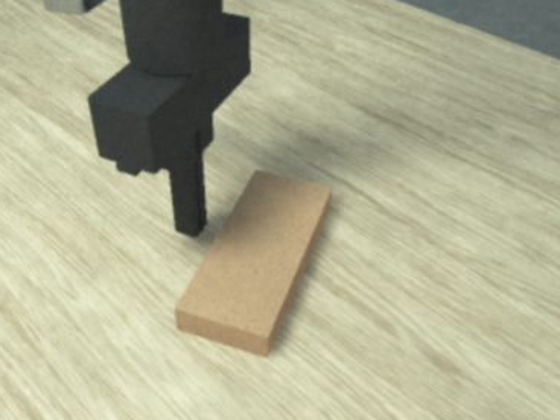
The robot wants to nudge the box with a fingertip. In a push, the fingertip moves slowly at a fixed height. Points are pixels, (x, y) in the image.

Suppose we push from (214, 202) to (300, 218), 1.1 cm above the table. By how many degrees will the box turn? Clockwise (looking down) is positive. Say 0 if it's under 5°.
36
